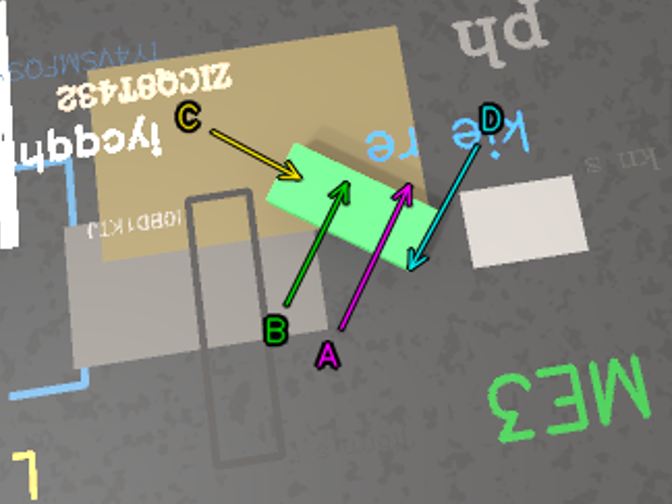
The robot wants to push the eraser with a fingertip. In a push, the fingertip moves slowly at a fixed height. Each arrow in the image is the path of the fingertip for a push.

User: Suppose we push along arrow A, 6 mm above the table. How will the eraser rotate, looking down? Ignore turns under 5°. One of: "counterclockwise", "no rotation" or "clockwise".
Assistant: counterclockwise
